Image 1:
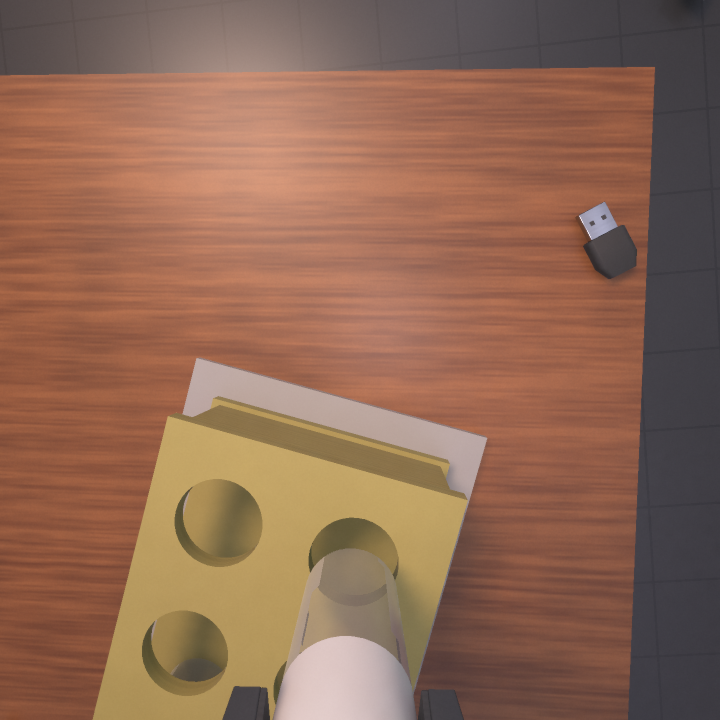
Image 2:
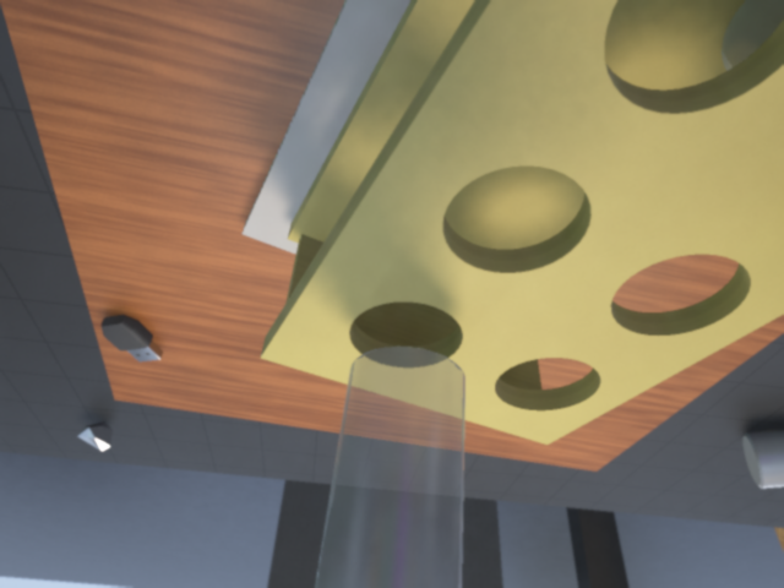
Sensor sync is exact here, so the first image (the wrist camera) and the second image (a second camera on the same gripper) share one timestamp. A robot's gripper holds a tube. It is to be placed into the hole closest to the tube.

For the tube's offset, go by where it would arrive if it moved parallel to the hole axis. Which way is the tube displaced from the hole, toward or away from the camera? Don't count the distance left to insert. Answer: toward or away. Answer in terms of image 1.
away
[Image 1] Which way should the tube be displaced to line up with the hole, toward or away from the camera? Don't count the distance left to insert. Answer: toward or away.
toward
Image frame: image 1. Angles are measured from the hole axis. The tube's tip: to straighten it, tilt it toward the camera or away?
Toward, by 3°.
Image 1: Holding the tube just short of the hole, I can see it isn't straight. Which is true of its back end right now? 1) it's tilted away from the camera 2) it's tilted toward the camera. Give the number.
2
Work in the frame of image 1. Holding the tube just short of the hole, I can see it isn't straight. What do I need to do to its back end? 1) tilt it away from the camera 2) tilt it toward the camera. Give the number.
1
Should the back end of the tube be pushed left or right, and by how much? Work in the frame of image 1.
Left, 2°
